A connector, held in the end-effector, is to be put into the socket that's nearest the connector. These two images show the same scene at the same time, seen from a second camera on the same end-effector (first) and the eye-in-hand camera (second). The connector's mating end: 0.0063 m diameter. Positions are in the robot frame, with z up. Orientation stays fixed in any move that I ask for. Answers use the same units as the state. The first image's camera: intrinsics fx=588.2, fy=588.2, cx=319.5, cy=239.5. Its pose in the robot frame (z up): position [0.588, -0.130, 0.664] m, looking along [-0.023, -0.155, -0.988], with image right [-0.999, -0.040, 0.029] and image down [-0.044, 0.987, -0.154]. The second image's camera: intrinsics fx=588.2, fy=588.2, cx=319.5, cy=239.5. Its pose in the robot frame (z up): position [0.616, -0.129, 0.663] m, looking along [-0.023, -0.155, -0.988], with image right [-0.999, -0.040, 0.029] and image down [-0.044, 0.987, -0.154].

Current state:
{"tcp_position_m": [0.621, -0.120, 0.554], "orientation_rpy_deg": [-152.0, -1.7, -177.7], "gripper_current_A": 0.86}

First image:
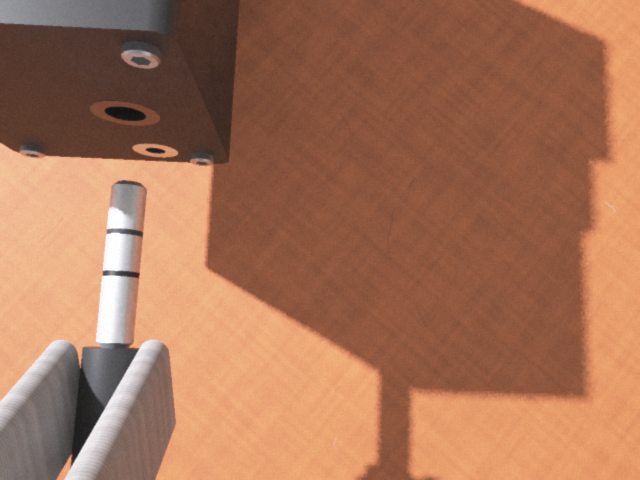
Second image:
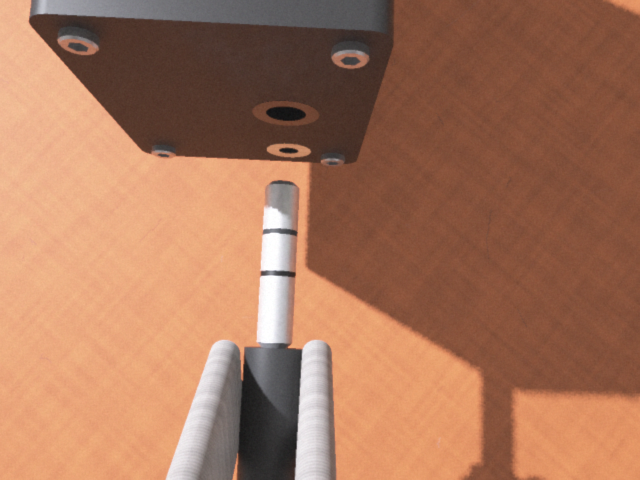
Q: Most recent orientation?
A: [-152.0, -1.7, -177.7]

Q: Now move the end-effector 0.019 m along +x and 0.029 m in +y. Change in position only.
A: [0.019, 0.029, 0.000]
